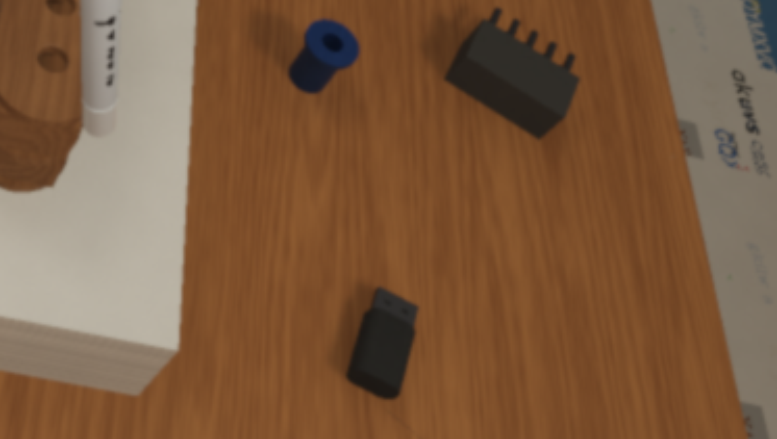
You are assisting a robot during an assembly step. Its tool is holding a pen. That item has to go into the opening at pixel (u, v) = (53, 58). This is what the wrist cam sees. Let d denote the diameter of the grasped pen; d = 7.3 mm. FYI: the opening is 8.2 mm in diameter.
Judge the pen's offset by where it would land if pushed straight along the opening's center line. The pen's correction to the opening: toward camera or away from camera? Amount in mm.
Away from camera, 35.8 mm.
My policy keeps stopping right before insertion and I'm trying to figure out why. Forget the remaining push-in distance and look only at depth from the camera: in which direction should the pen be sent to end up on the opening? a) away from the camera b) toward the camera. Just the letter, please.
a
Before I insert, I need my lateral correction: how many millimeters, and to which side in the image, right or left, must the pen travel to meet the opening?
16.1 mm, left
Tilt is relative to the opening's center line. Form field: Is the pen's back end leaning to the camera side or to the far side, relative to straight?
The back end leans 10° to the camera side.
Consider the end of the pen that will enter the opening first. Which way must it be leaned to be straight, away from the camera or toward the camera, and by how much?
Toward the camera, 10°
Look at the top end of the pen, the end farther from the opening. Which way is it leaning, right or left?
Left
